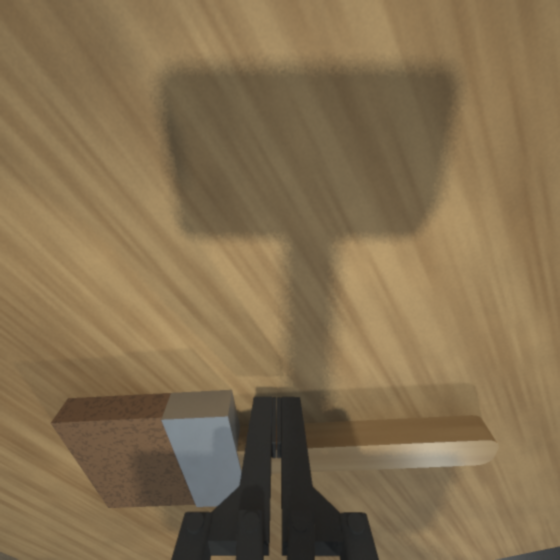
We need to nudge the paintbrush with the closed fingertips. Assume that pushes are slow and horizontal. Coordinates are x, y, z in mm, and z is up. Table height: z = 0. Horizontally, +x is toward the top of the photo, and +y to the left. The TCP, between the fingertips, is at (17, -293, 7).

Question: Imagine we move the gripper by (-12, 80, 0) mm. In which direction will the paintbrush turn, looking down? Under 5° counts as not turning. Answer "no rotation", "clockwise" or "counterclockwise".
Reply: counterclockwise

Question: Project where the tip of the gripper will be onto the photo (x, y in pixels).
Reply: (86, 424)

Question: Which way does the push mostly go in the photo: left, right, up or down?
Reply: left
